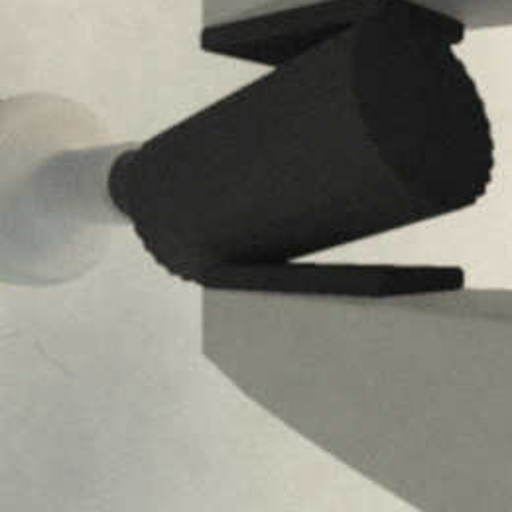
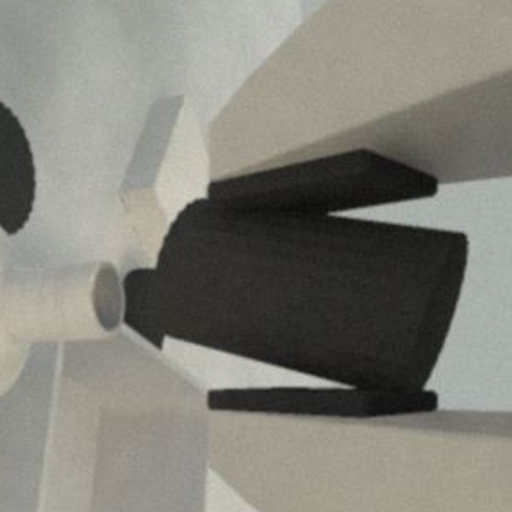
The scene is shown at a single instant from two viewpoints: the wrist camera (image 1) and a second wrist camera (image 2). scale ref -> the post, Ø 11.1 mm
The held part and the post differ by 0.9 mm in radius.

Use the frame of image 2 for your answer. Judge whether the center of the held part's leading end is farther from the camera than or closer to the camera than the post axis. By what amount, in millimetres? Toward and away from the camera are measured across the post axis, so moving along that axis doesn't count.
Farther, 1.3 mm

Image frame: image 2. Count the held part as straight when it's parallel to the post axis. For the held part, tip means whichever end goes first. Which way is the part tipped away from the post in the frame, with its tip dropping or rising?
rising

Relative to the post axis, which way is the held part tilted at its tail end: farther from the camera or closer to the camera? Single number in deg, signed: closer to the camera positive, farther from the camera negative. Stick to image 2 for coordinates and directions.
6
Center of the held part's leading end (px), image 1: (188, 207)
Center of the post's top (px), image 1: (136, 183)
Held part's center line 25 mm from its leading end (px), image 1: (381, 126)
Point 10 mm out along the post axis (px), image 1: (188, 180)
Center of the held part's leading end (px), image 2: (188, 269)
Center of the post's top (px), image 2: (108, 299)
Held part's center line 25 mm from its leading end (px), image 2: (394, 311)
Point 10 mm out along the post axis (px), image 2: (177, 294)
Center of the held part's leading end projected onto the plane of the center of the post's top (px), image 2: (111, 276)
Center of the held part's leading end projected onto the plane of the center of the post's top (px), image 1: (130, 208)

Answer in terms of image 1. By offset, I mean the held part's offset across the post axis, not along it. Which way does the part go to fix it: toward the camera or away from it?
Away from the camera, 1.1 mm.

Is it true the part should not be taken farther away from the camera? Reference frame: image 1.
No
